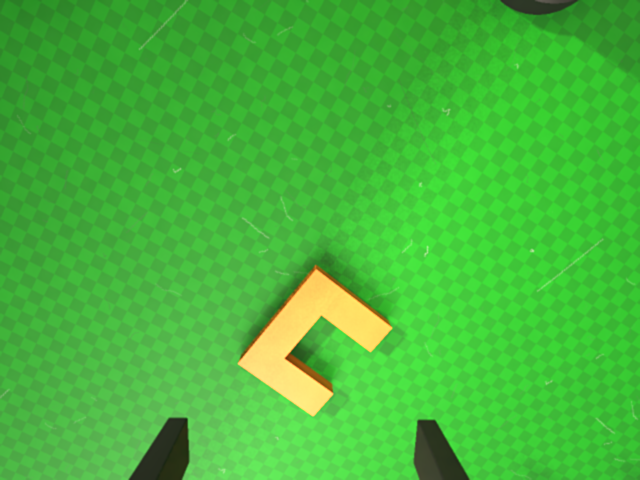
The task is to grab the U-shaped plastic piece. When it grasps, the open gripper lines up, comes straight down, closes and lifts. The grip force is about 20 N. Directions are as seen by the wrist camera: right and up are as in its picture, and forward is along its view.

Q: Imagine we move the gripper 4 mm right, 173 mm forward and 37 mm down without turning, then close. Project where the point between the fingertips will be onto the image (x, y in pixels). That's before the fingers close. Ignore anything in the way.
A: [318, 364]

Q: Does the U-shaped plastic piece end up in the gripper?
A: No

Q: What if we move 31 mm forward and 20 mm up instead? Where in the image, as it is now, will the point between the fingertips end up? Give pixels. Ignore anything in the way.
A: [306, 343]
